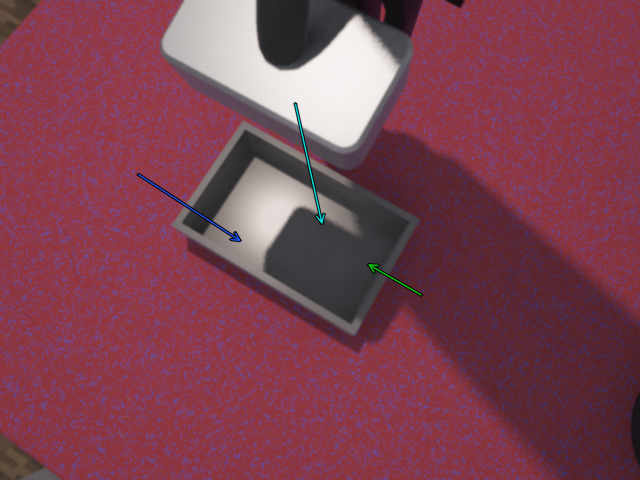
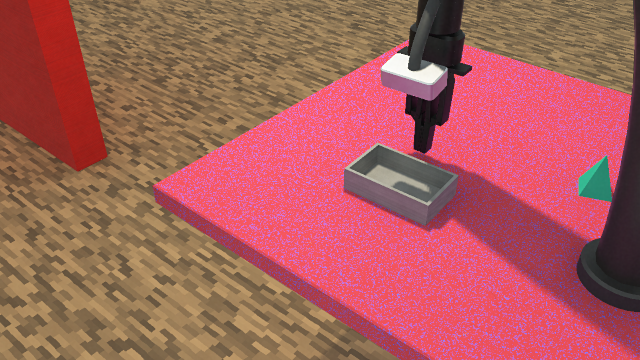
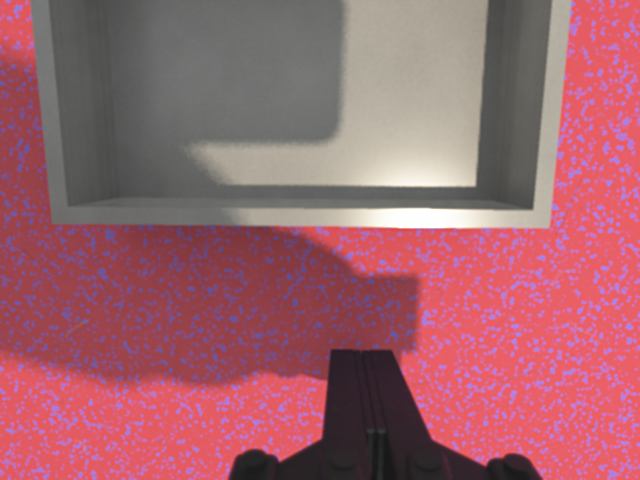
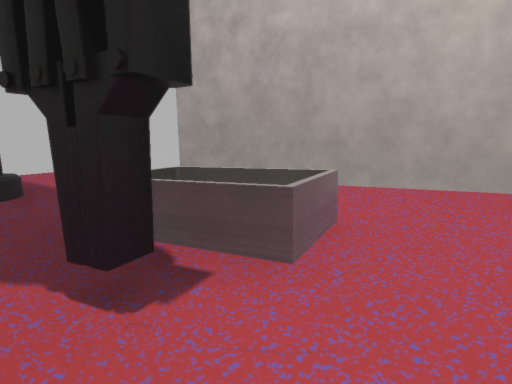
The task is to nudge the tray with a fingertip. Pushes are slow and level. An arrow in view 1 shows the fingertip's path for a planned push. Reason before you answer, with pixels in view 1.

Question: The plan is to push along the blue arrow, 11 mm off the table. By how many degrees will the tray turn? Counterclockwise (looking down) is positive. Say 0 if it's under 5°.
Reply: Center of mass: (297, 230)
Path: (138, 174) to (239, 240)
Looking along the push, its line passes 24 mm right of the center of mass.
Pushing on the right turns it counterclockwise.
Answer: 10
